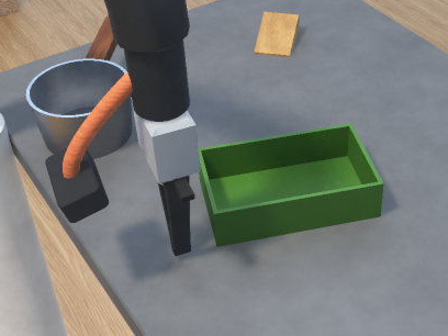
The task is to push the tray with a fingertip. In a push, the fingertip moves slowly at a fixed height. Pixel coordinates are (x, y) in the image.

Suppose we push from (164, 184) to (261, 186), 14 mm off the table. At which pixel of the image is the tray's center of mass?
(287, 187)

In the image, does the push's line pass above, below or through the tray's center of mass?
Through it

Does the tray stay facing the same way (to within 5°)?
Yes.
